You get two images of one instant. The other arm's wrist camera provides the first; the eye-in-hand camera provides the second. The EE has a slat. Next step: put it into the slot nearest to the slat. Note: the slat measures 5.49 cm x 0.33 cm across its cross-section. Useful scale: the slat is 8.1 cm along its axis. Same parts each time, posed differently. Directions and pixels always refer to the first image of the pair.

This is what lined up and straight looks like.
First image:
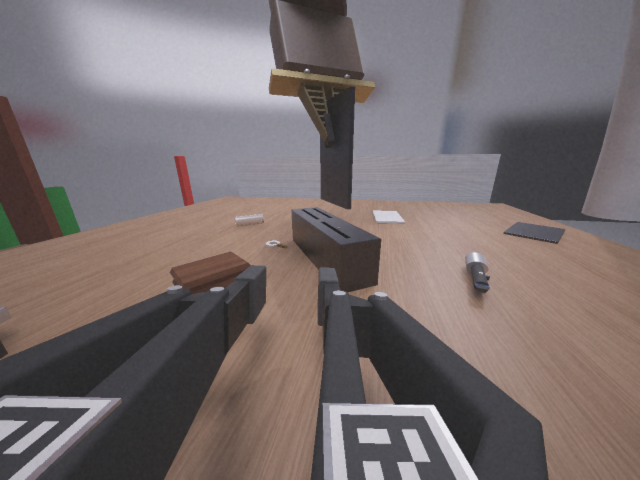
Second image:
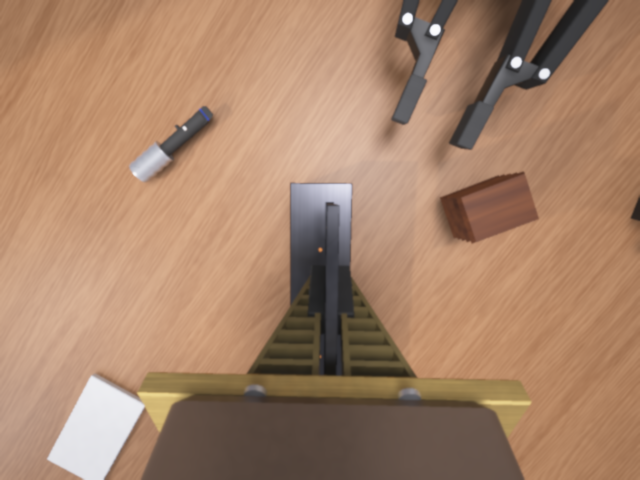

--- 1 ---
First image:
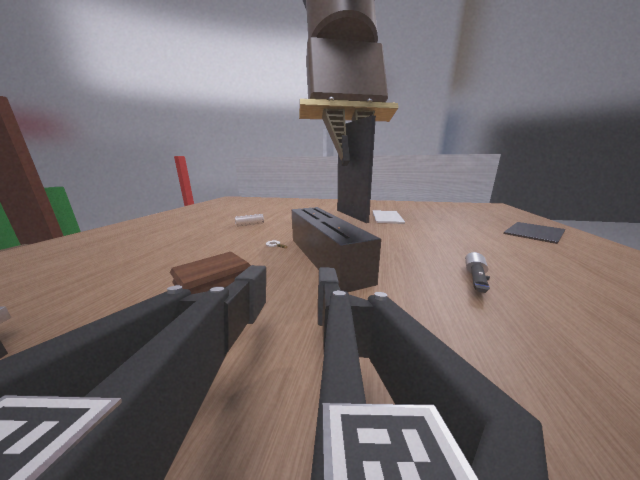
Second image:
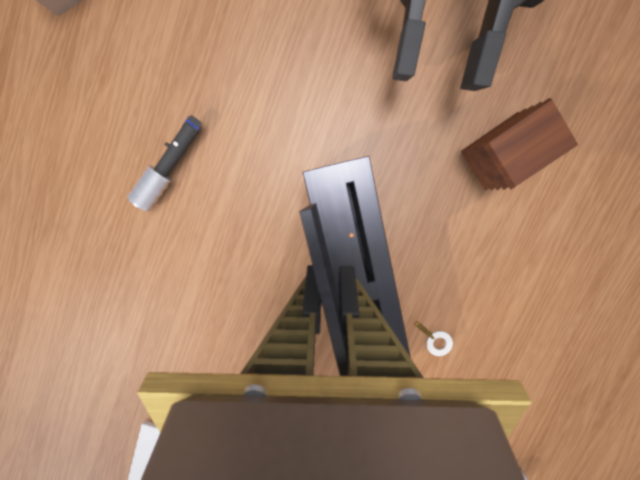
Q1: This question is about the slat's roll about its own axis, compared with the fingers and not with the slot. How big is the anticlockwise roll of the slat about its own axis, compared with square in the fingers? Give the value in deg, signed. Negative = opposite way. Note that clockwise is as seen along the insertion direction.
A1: 14
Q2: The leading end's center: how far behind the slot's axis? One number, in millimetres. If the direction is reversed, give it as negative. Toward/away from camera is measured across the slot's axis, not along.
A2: 15.2
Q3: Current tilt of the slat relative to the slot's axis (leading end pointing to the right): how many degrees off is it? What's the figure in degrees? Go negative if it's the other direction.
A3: 0
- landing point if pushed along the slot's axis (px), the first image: (351, 224)

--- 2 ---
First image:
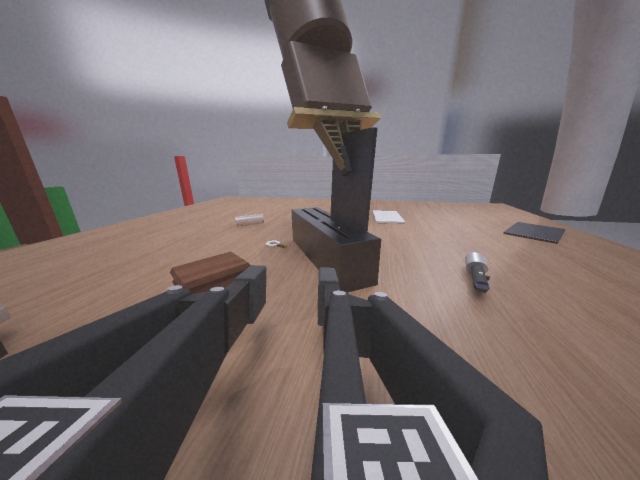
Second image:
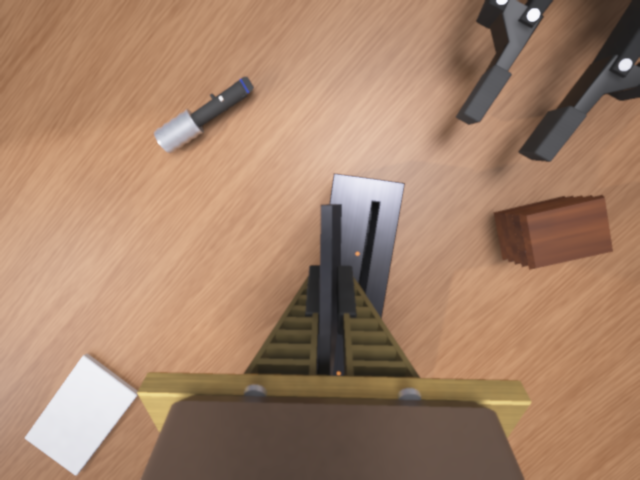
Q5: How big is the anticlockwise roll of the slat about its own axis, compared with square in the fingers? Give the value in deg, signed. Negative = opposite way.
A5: 0
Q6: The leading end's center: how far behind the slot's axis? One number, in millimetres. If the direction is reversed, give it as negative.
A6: 9.6
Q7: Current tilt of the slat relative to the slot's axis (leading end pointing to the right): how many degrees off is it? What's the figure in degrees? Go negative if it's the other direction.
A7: -2
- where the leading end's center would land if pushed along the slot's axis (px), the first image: (346, 226)
